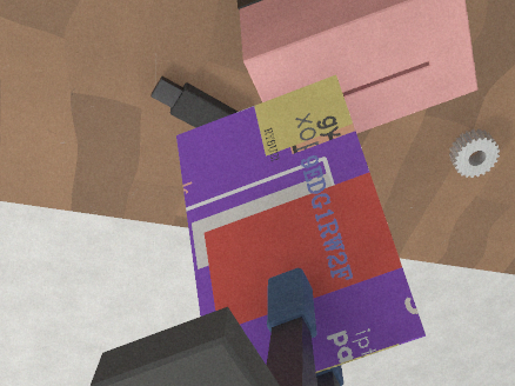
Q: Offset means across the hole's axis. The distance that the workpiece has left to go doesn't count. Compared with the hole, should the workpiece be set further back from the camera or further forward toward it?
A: Further back
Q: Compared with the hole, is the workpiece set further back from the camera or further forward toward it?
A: Further forward
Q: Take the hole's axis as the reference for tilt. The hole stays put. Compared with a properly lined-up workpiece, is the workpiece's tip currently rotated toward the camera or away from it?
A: The tip is rotated 19° toward the camera.
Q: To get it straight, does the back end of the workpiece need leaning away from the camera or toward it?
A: Toward the camera
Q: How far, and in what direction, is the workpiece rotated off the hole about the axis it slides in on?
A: 2 degrees counterclockwise
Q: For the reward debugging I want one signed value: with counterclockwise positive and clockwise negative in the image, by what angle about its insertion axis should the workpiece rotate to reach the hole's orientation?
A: -2°
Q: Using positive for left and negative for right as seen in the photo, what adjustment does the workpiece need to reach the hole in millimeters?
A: -36 mm
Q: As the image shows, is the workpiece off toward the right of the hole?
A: No
